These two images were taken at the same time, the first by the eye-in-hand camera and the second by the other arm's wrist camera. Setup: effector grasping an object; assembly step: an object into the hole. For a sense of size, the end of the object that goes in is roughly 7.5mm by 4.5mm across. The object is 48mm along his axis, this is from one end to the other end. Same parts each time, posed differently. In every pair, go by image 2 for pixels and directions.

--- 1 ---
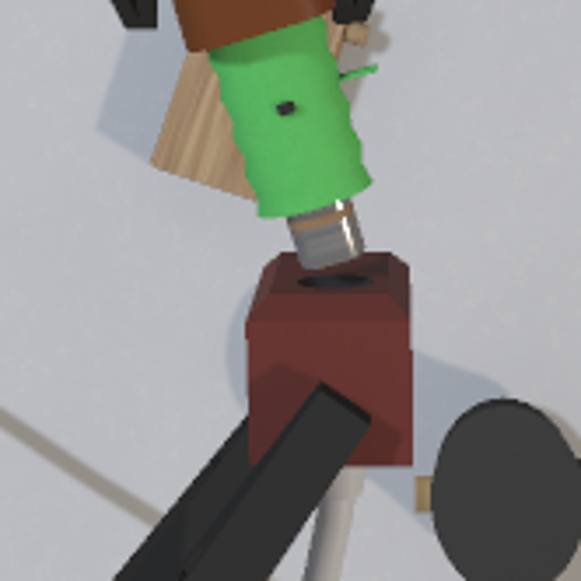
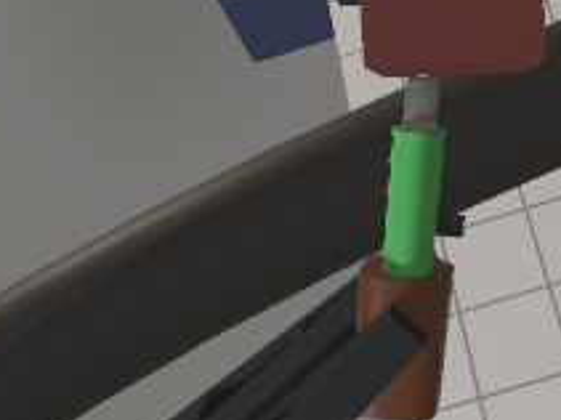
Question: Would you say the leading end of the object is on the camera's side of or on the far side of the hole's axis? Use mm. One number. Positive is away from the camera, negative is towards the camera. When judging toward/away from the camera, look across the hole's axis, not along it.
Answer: -0.2
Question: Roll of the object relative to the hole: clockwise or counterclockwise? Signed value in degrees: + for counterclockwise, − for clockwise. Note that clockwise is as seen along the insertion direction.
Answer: 5
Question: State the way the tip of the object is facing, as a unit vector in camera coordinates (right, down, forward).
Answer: [0.08, -0.99, -0.08]

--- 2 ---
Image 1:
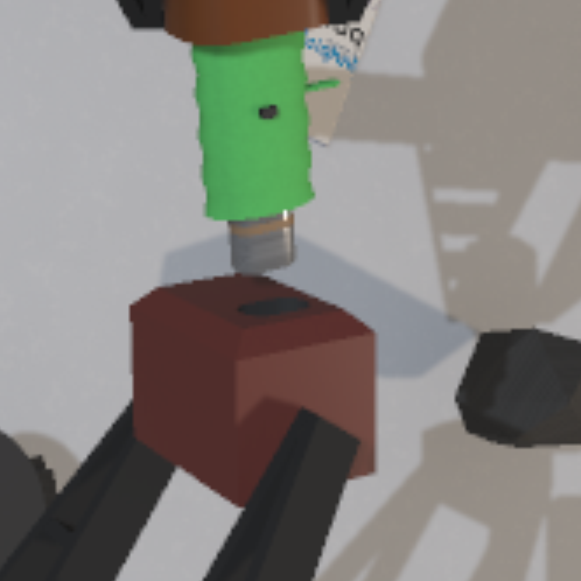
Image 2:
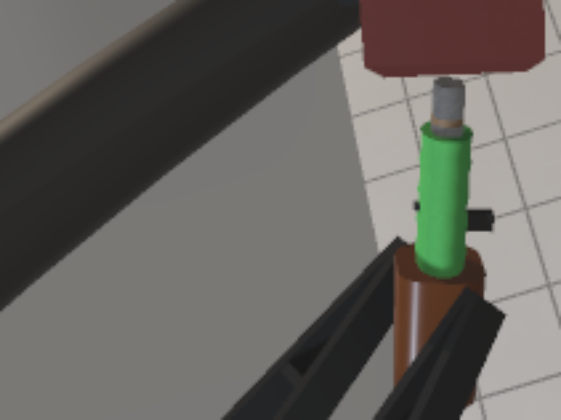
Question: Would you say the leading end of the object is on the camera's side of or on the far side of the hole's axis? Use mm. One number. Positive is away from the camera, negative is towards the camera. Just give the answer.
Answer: 1.0
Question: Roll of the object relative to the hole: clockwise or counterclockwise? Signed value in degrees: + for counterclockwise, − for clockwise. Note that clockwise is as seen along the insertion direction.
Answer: -5
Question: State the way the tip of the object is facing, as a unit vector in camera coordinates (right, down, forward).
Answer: [0.05, -0.97, -0.22]
